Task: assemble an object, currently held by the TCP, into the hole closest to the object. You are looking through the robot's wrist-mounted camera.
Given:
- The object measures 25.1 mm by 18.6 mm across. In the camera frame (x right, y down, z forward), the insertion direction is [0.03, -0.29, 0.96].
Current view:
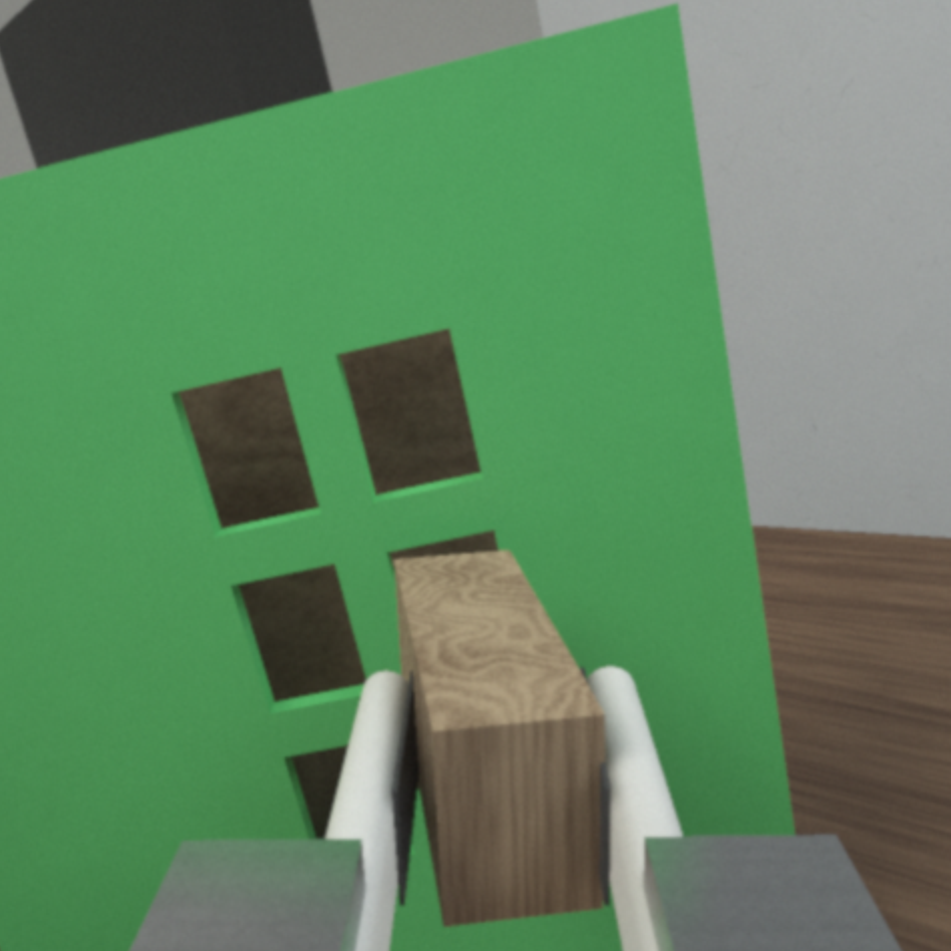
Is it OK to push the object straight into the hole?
No. Tilt the object's back end 8° left, pivoting on its leading end. Twist it 10° counterclockwise, as seen from its back end. Shift the object 1.4 mm away from the camera. Then guide it straight in.
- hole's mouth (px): (456, 608)
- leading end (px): (455, 627)
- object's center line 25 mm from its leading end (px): (479, 698)
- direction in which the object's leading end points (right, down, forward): [-0.11, -0.30, 0.95]
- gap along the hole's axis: 11.7 mm
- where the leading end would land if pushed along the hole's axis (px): (455, 601)
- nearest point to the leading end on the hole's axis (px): (456, 635)
